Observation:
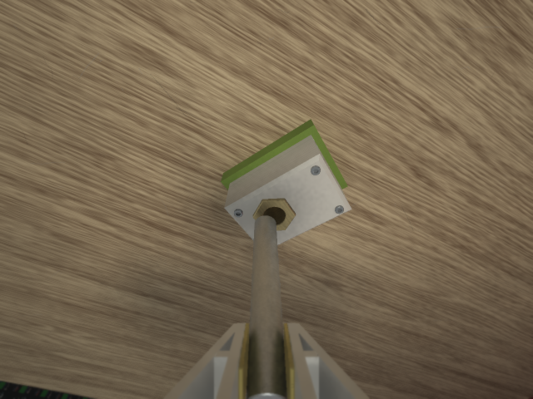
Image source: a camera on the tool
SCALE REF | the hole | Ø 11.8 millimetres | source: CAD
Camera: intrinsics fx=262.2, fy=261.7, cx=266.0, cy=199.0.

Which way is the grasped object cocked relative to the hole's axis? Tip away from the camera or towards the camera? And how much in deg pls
0°
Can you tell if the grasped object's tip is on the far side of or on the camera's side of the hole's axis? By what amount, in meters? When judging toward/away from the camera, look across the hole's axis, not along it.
far side, 0.0007 m
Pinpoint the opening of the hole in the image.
(274, 216)
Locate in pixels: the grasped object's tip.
(265, 224)
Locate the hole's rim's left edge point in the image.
(263, 216)
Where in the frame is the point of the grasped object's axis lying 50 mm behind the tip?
(266, 312)
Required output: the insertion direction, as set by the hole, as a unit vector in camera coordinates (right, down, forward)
[-0.01, -0.54, 0.84]
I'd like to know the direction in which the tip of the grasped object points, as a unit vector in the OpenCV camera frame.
[-0.01, -0.54, 0.84]
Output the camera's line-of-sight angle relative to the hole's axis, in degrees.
36°
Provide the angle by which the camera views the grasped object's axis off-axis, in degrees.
38°
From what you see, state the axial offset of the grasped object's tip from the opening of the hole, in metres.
0.0054 m
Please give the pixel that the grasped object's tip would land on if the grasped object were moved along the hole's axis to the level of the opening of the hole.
(265, 217)
